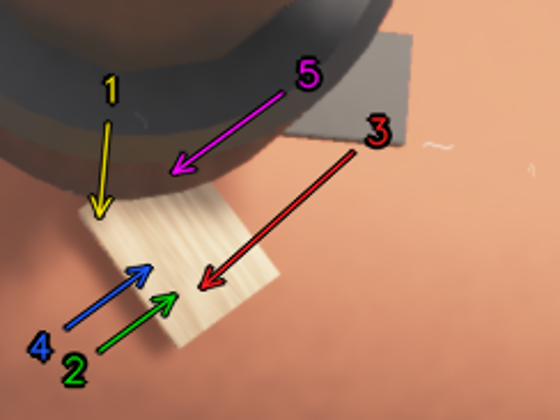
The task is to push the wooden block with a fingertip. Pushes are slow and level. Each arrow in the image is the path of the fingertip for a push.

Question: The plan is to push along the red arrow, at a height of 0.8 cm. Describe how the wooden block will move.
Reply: It slides, and turns clockwise by about 45° (seen from above).
